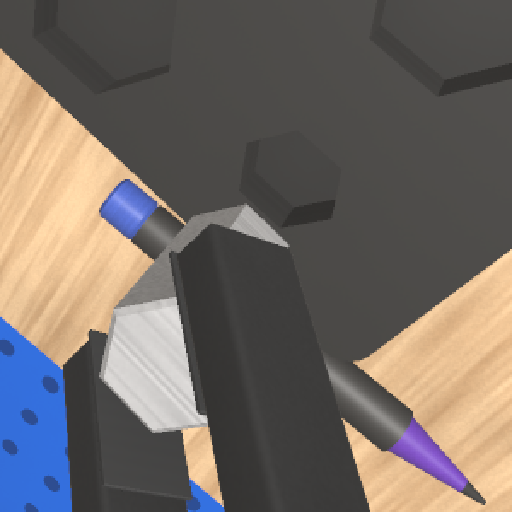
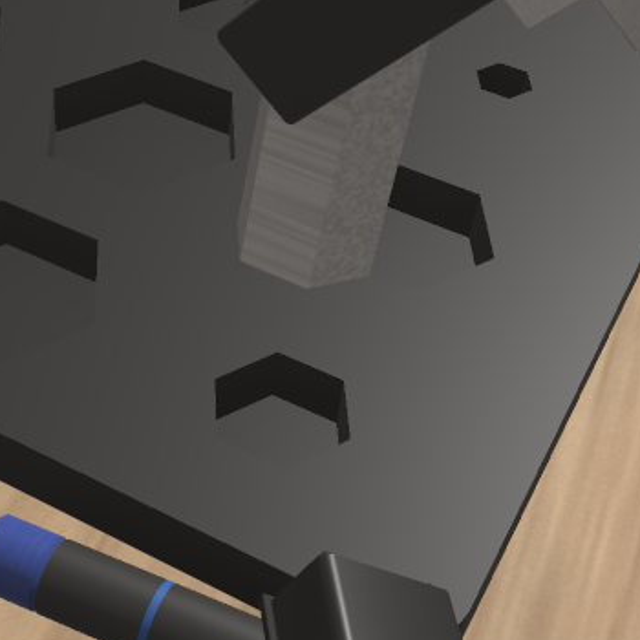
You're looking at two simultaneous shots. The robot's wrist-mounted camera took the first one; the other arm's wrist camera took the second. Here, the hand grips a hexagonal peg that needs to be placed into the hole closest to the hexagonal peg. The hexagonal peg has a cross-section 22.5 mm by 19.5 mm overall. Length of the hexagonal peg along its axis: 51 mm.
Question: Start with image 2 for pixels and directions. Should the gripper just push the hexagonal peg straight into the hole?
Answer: No. Swing the hexagonal peg's tail end 5 degrees left and 13 degrees to the near side, pivoting on its tip. Then slide it straight in.
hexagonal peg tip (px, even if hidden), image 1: (235, 255)
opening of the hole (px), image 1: (288, 180)
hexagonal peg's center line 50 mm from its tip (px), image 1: (167, 366)
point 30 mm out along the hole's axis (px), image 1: (246, 238)
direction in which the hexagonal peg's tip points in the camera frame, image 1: [0.33, -0.15, 0.93]
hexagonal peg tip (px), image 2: (301, 253)
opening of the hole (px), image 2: (281, 408)
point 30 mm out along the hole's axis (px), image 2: (296, 286)
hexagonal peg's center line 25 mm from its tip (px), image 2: (334, 104)
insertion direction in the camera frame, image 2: [-0.03, 0.68, 0.73]
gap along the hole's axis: 37.2 mm
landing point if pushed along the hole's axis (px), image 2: (281, 408)
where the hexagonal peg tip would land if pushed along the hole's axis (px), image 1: (288, 180)
